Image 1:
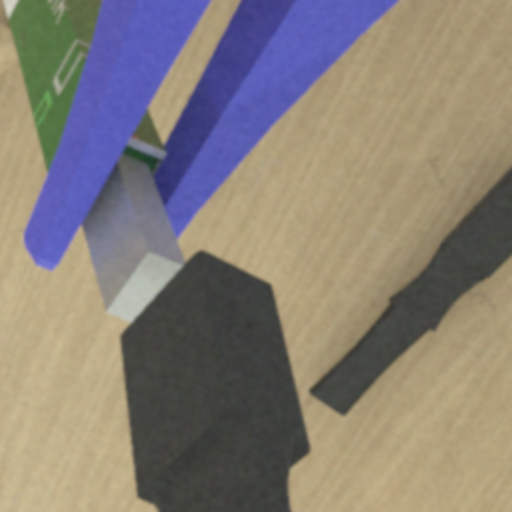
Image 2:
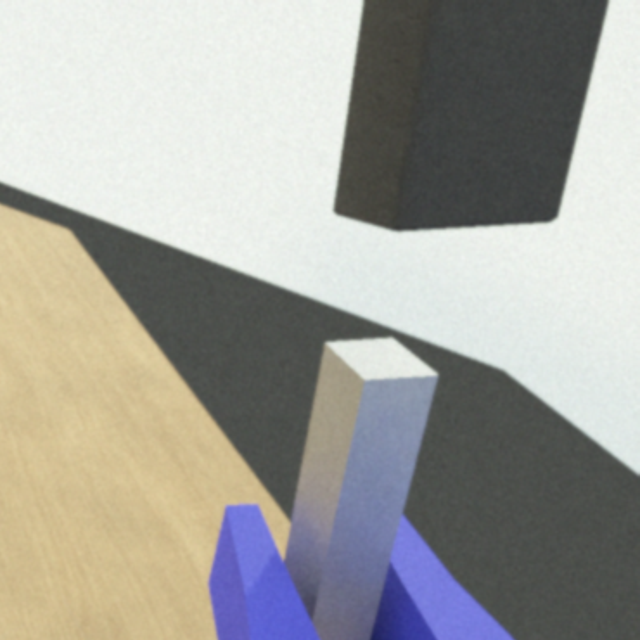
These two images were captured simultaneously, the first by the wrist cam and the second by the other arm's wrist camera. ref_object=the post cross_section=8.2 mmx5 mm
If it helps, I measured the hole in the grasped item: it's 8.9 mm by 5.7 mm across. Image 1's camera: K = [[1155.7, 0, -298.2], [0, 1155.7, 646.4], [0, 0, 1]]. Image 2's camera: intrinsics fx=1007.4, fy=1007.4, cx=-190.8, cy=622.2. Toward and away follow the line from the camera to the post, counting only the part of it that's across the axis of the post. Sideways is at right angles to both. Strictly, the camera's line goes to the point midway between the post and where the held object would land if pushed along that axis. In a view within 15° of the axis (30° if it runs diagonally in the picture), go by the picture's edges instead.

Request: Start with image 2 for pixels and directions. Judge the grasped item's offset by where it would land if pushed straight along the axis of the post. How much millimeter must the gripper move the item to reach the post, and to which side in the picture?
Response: 1.5 mm to the left
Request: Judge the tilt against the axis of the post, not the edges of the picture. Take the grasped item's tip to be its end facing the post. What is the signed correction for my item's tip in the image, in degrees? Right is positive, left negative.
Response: -2.6°
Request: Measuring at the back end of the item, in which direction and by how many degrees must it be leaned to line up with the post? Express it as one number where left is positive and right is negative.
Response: -2.6°
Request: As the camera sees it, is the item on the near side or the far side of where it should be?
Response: the near side
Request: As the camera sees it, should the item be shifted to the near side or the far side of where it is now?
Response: the far side
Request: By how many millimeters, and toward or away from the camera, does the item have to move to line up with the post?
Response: 4.2 mm away from the camera.
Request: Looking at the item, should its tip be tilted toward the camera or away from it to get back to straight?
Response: away
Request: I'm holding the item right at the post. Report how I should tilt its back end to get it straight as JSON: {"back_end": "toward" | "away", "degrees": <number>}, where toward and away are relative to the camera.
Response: {"back_end": "toward", "degrees": 7.0}
